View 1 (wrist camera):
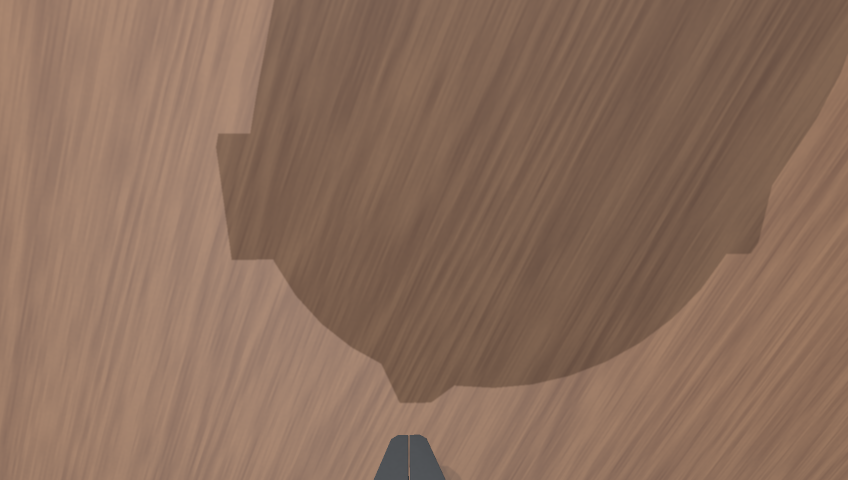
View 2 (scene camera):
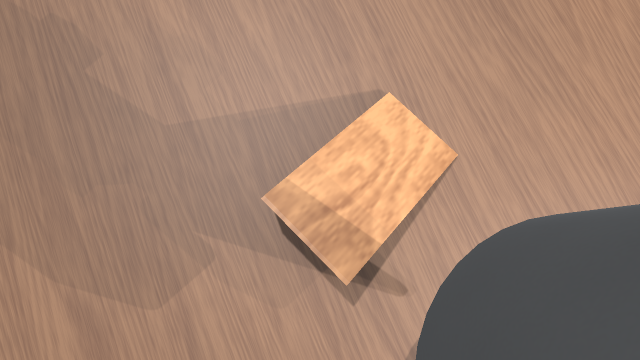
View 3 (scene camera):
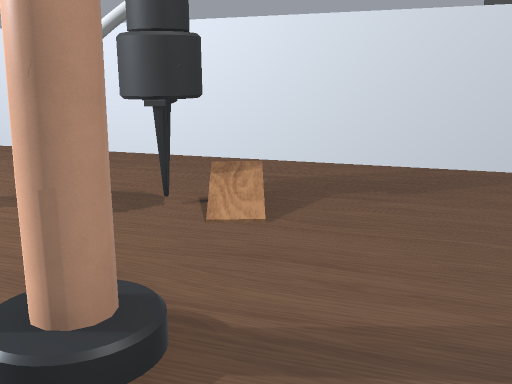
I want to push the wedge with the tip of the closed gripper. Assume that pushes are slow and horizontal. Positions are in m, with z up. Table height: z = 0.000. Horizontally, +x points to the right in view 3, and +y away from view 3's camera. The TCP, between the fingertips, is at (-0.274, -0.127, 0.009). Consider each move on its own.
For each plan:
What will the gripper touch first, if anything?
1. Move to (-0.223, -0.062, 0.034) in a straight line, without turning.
Nothing
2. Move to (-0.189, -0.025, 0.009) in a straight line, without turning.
Nothing
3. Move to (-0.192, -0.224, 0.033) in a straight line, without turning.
Nothing
